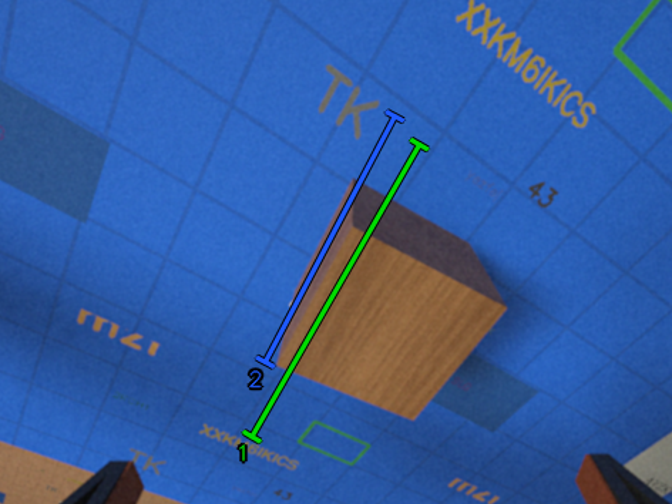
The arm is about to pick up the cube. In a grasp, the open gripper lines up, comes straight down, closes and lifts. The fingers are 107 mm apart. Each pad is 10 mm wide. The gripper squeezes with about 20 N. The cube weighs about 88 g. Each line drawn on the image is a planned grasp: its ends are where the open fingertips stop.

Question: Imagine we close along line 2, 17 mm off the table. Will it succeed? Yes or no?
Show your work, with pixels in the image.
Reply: Open fingertips: (265, 362) and (394, 116)
Way in: clear.
The fingers overlap it by 36 mm from their tips.
Width at the pads: 52 mm
Once gripped, the pads press on it head-on.
Weight: about 88 g
Center of mass: (382, 297), 26 mm horizontally from the middle of where it's gripped
The pads can hold that.
Answer: Yes
